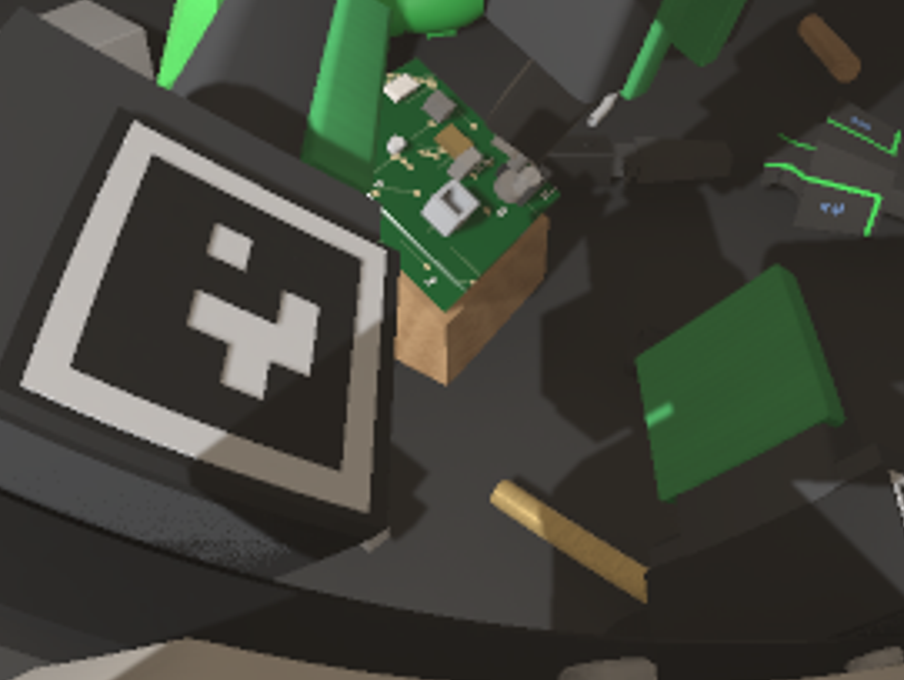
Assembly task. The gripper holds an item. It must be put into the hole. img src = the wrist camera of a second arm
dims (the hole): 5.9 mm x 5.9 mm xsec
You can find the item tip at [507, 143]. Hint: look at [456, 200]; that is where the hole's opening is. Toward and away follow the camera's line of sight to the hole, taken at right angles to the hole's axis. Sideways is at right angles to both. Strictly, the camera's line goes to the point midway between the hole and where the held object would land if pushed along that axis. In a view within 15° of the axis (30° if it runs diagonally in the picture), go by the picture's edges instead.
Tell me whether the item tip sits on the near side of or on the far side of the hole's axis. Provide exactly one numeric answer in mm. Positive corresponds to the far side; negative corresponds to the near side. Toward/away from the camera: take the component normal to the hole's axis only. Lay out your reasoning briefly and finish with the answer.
Tip at [507, 143], hole at [456, 200]
Gap along the axis ≈ 26.8 mm
Pushed straight in, it lands at [451, 214]
Its miss has a component of 14.1 px to the near side
Scale that way ≈ 3.36 px/mm
Offset = 14.1 / 3.36 = 4.2 mm
Answer: -4.2
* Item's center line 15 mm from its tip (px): [547, 97]
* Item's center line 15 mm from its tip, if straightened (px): [544, 95]
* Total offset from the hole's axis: 4.3 mm
